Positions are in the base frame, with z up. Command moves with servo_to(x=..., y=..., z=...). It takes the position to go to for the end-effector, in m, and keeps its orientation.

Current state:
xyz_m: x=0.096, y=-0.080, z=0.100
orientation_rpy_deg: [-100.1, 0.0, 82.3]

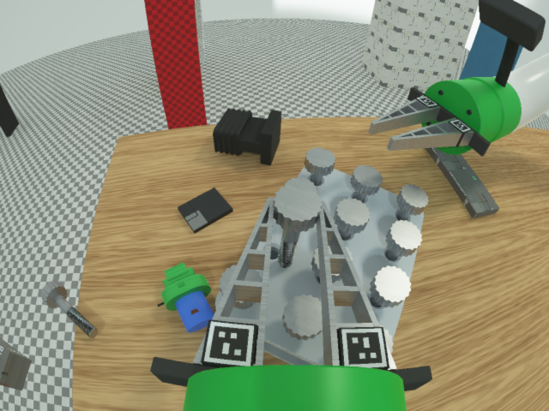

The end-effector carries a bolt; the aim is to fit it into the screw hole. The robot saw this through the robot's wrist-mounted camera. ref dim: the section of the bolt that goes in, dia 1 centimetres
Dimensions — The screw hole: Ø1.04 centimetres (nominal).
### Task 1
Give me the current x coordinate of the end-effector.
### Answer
0.096
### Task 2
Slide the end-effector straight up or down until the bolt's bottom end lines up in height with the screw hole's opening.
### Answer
servo_to(x=0.096, y=-0.080, z=0.097)
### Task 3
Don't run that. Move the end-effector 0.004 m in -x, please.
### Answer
servo_to(x=0.092, y=-0.080, z=0.100)
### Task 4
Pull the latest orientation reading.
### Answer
[-100.1, 0.0, 82.3]
